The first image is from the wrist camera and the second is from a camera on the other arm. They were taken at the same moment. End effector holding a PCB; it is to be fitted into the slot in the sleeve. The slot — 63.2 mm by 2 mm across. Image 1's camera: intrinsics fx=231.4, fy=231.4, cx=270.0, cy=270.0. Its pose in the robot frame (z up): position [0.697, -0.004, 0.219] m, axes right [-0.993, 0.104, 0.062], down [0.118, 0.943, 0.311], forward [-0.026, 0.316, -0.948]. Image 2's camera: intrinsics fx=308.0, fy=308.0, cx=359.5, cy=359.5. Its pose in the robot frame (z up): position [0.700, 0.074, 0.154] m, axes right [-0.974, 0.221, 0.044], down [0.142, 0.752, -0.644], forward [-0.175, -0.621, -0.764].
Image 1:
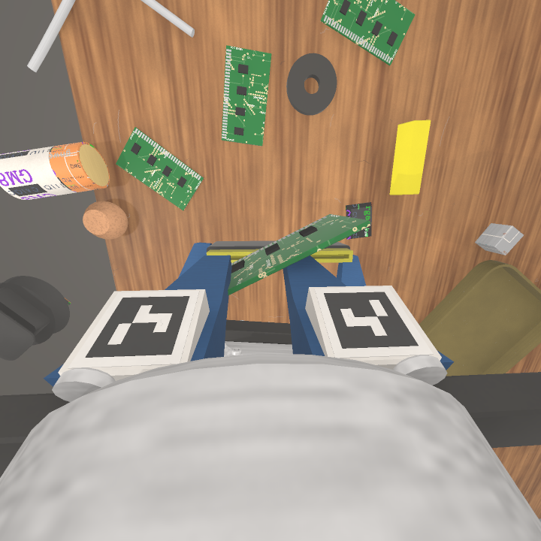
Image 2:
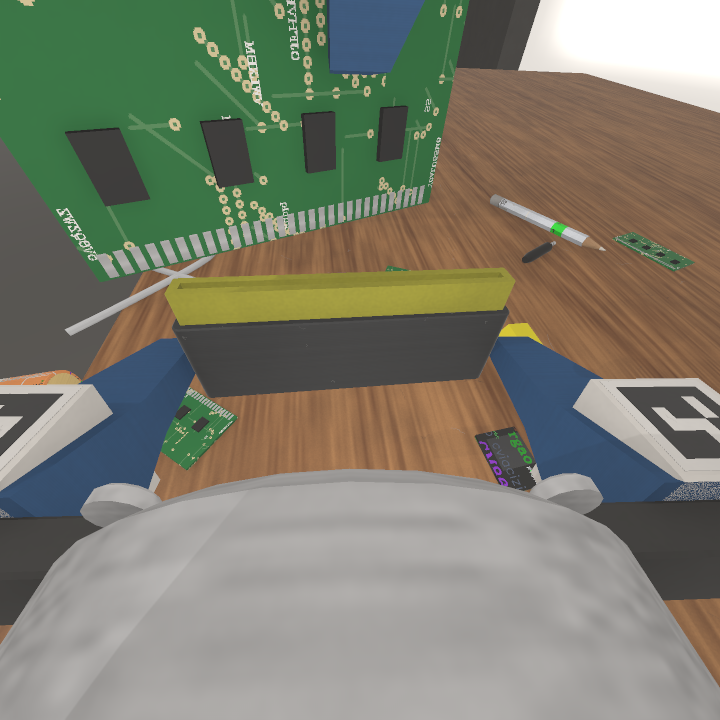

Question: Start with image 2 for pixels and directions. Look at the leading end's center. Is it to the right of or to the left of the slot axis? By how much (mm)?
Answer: Left, 9.1 mm

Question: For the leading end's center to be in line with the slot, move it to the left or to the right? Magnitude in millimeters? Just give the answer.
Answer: Right, 9.1 mm

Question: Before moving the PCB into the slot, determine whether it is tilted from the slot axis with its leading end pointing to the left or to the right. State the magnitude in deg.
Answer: 0°

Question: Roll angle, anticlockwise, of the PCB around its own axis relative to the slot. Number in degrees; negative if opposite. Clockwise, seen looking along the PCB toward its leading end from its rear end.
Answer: 26

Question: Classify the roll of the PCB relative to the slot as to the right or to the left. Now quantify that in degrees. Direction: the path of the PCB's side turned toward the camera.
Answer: Right, 26°

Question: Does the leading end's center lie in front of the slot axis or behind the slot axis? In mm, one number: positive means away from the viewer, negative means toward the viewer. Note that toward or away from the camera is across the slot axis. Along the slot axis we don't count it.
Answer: 4.4

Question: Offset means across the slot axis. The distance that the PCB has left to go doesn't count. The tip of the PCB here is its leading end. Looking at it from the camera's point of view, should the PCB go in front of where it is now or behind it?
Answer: front

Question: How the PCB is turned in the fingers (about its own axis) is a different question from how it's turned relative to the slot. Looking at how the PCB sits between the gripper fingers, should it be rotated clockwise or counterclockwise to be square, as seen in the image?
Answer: Clockwise

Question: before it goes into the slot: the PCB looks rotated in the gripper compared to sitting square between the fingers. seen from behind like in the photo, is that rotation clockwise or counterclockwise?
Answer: counterclockwise

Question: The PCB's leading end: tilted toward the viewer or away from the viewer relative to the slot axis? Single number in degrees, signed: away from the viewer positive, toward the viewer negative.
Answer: 2

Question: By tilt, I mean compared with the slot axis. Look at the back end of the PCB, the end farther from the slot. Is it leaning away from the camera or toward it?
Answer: Toward it
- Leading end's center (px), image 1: (261, 250)
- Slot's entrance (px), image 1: (281, 257)
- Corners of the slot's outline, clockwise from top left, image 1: (212, 256), (347, 254), (347, 258), (212, 260)
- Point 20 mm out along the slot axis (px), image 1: (286, 267)
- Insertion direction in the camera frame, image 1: [-0.06, -0.24, 0.97]
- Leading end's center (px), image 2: (298, 232)
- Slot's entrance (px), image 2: (349, 280)
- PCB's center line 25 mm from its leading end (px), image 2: (277, 36)
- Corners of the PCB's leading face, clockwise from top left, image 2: (108, 275), (420, 201), (425, 203), (109, 281)
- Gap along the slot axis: 7.5 mm
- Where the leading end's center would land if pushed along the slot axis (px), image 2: (302, 269)
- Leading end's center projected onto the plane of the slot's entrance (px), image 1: (261, 247)
